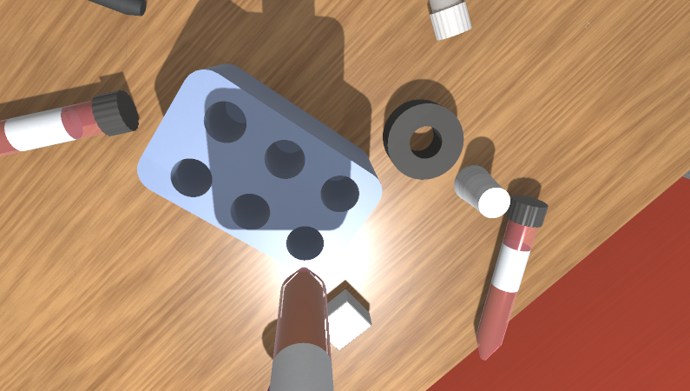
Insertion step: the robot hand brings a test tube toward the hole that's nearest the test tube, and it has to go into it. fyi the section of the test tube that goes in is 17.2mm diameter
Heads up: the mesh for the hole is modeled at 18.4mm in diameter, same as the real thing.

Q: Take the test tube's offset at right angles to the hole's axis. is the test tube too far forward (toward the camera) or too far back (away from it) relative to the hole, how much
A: too far forward, 4.3 mm
